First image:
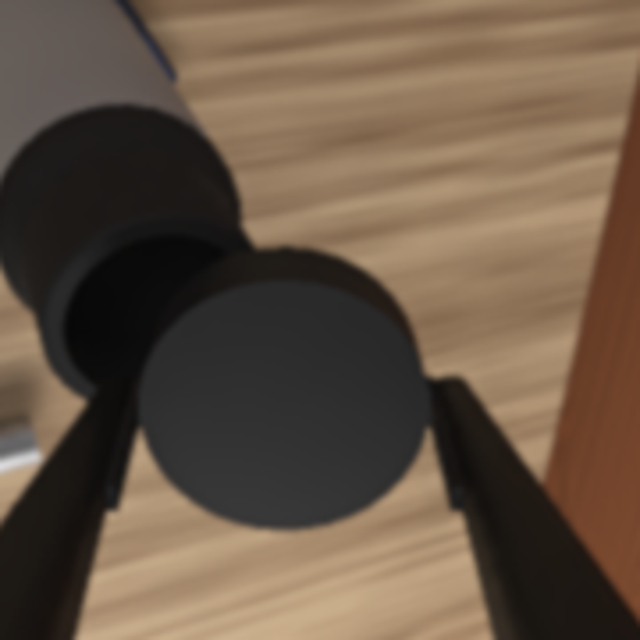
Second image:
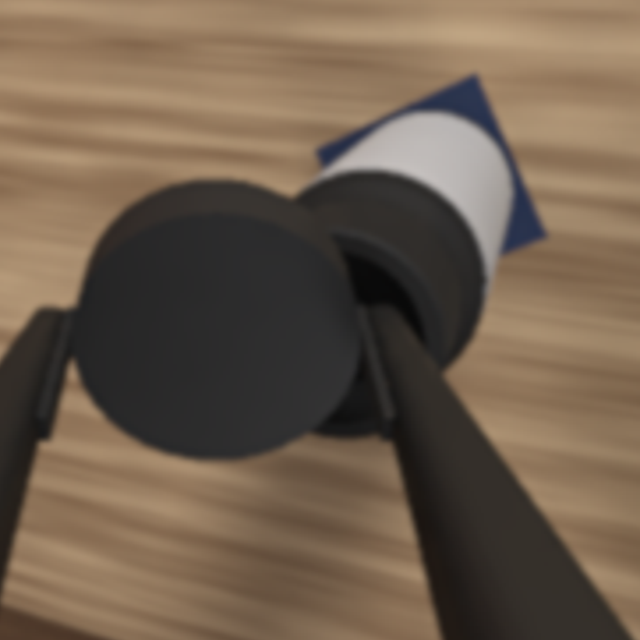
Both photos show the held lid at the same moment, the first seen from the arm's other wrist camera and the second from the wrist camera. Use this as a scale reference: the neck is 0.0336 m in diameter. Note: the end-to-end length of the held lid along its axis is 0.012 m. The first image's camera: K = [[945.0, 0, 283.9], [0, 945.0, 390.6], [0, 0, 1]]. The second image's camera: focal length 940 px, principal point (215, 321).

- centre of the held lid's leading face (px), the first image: (284, 372)
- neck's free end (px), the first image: (162, 322)
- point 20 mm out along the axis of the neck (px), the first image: (200, 409)
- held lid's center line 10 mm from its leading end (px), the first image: (284, 408)
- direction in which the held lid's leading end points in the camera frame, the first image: [0.00, -0.50, 0.87]
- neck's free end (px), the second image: (331, 339)
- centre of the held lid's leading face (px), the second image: (215, 303)
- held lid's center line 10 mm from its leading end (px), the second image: (215, 339)
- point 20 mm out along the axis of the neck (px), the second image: (296, 391)
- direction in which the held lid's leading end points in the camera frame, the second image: [0.00, -0.50, 0.87]
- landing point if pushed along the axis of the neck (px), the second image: (234, 286)
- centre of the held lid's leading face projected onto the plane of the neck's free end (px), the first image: (265, 338)
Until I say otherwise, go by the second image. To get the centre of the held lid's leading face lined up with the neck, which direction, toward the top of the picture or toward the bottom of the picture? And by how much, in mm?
down, 6.6 mm
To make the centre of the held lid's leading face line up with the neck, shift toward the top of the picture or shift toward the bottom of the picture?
down
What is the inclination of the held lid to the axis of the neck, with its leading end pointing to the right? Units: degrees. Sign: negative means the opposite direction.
-19
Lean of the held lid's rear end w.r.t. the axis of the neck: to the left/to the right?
right
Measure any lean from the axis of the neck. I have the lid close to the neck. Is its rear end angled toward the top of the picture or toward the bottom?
Bottom
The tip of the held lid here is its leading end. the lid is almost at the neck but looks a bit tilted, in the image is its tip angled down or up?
its tip is angled up.
